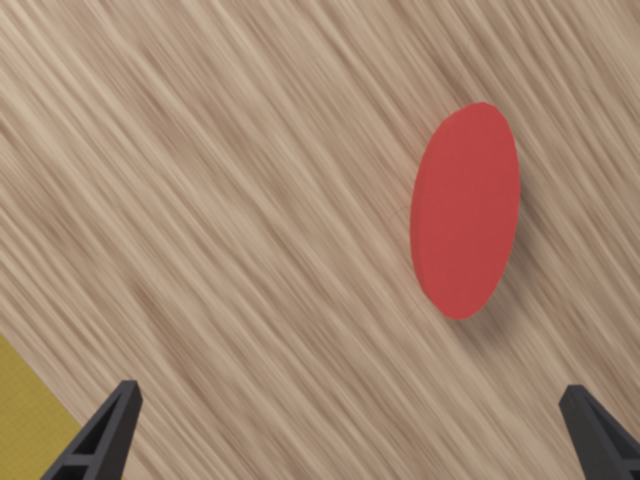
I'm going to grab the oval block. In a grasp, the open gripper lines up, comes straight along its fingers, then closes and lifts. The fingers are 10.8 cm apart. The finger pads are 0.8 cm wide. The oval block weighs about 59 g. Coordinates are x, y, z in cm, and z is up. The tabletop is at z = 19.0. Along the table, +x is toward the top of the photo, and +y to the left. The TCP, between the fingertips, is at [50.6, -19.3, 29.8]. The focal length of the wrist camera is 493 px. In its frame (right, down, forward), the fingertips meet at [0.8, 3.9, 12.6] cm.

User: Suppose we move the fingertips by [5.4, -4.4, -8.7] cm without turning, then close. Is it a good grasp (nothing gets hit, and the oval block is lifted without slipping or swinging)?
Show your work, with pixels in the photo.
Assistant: Open fingertips: [314, 176] and [572, 180]
Their height above the table: 2.2 cm
Way in: clear.
The fingers overlap it by 0.3 cm from their tips.
Width at the pads: 3.9 cm
Once gripped, the pads press on it about 5° from head-on.
Weight: about 59 g
Center of mass: [461, 212]
The pads can hold that.
Answer: Yes

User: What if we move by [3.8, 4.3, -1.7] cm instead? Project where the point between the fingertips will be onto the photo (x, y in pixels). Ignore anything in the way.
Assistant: [193, 236]

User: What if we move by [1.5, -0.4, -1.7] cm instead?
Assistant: [362, 317]

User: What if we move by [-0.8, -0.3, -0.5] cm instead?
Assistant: [361, 414]
